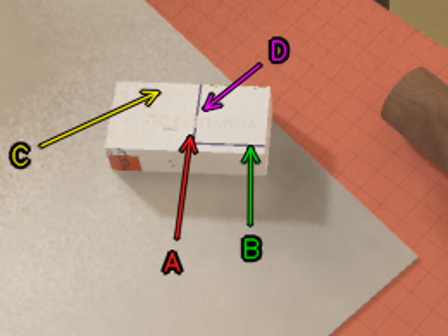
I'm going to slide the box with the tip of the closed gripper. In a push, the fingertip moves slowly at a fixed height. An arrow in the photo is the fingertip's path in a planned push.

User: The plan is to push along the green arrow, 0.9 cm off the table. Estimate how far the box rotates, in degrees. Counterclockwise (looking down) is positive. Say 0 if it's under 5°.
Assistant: 30
